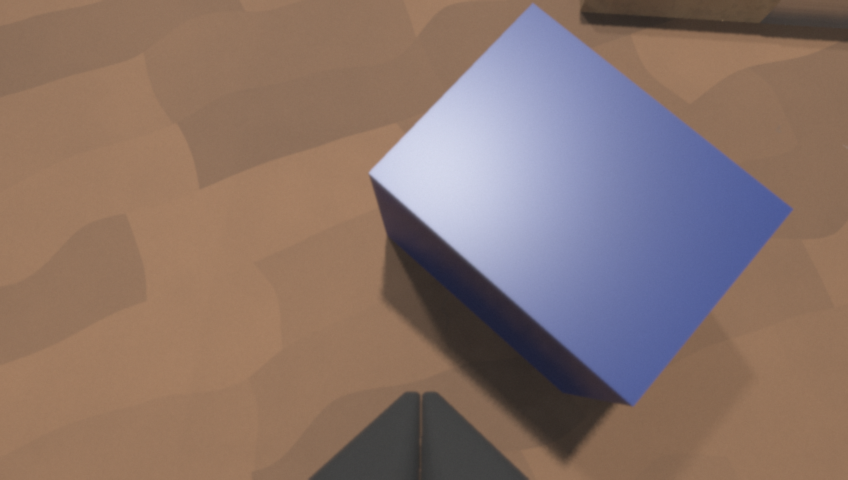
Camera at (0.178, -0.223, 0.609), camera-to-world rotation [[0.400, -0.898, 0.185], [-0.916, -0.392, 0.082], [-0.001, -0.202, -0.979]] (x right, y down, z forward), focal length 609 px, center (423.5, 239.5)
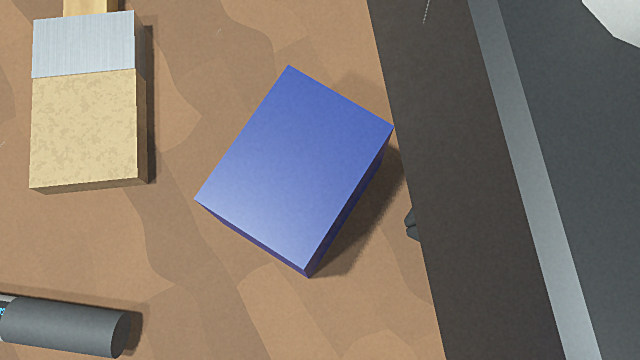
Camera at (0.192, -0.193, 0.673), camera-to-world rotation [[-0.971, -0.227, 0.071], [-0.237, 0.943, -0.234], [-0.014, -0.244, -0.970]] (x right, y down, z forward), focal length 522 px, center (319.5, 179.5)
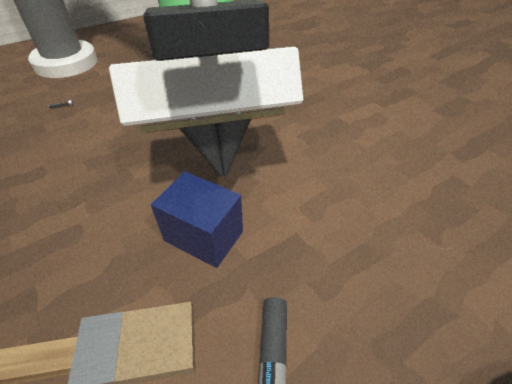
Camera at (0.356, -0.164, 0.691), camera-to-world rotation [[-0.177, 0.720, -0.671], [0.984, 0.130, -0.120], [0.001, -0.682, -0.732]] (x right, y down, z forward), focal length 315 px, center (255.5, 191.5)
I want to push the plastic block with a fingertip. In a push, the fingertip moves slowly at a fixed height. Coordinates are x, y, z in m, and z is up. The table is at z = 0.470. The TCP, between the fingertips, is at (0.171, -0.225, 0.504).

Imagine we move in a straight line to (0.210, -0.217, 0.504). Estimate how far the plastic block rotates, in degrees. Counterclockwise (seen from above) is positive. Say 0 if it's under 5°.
-19
